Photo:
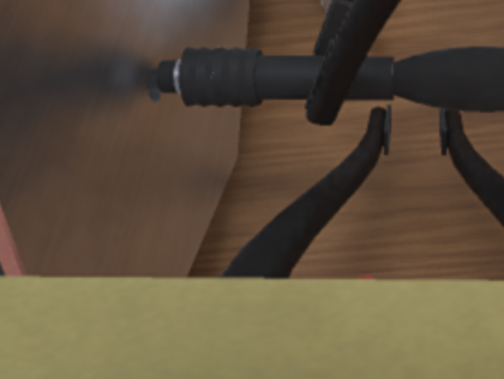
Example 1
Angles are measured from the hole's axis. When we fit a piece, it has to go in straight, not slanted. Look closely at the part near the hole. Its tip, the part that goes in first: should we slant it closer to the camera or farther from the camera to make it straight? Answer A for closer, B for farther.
B
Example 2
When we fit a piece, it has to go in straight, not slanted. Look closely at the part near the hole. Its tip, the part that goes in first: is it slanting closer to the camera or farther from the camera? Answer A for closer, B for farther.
A
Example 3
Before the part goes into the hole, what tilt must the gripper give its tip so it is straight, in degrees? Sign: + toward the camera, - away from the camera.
-2°
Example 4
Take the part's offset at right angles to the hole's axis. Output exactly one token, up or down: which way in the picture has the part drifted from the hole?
up
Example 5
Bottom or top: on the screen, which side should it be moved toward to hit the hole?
bottom
